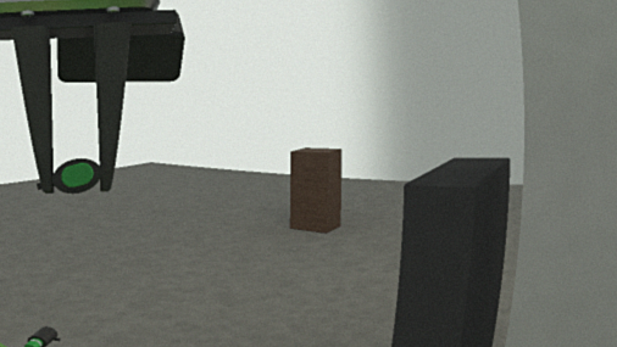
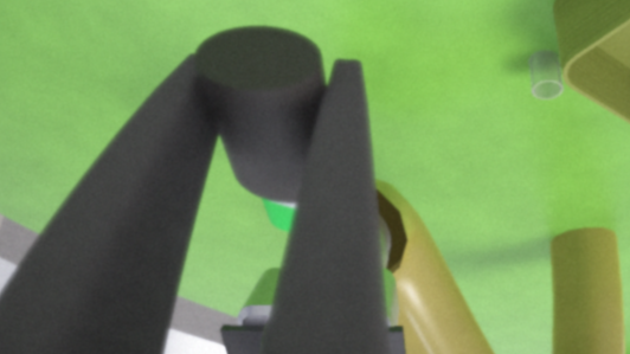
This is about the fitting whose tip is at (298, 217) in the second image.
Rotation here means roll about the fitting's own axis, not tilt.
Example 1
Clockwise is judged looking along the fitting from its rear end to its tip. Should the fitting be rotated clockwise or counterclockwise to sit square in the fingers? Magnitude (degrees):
13 deg counterclockwise
